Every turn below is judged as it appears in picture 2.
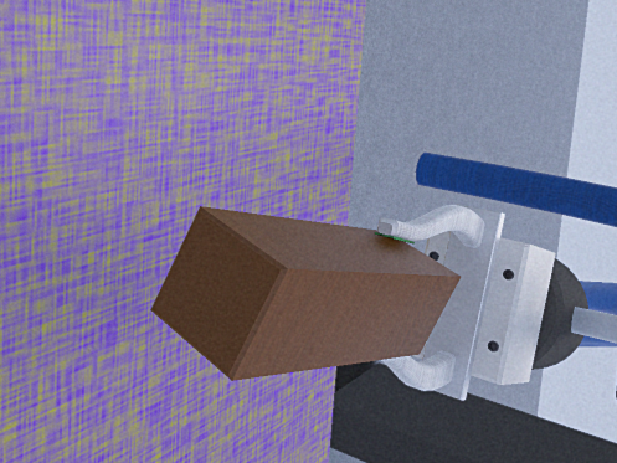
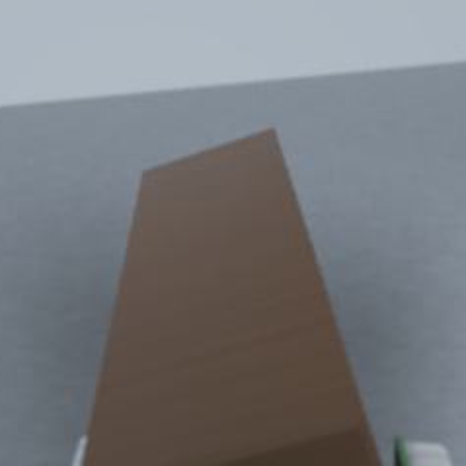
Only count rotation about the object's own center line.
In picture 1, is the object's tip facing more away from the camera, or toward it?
Toward
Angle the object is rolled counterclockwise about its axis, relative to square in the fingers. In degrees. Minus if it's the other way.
17
